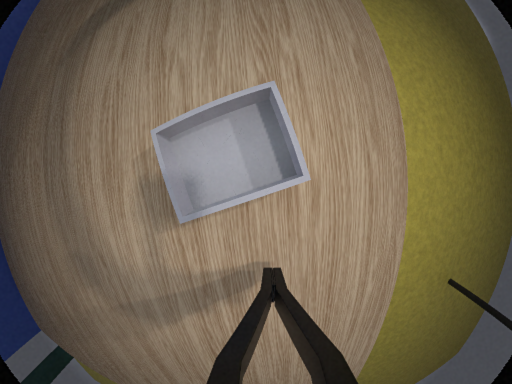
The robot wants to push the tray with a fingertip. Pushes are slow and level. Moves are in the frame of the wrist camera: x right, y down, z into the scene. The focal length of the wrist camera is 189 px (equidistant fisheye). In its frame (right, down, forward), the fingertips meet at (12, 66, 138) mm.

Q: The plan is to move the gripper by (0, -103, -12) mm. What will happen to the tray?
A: It slides, and turns counterclockwise by about 35° (seen from above).

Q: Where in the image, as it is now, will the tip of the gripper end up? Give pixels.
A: (273, 138)

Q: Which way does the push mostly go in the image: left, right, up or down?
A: up
